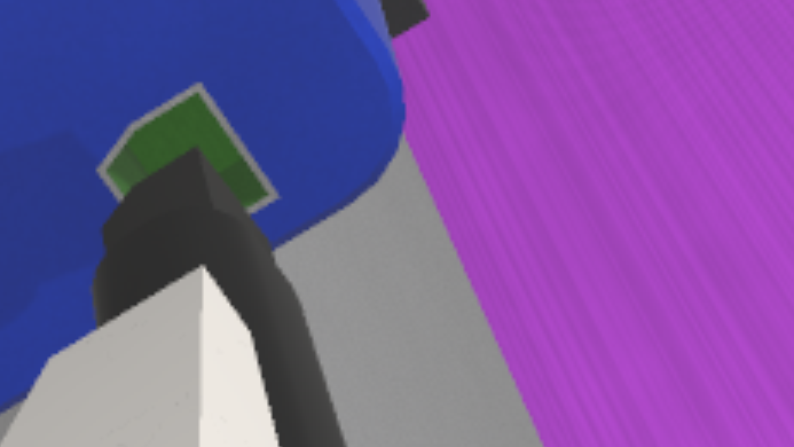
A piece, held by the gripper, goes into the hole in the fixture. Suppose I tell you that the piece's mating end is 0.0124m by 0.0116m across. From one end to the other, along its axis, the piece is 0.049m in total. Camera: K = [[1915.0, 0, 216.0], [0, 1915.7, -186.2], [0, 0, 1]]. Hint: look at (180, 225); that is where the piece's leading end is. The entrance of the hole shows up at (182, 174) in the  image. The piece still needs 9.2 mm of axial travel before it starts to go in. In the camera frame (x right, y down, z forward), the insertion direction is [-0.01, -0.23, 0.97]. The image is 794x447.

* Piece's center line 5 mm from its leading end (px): (186, 255)
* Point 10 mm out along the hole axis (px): (181, 220)
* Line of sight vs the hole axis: 24°
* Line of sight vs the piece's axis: 32°
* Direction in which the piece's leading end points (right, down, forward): [-0.14, -0.33, 0.93]
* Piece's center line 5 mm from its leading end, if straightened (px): (179, 250)
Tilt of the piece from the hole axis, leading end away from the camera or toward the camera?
Toward
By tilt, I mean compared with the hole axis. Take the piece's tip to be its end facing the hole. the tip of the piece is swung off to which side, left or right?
left
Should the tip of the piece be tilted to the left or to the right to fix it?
The tip should be tilted to the right.
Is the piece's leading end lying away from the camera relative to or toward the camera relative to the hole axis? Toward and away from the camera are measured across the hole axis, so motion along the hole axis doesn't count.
Away
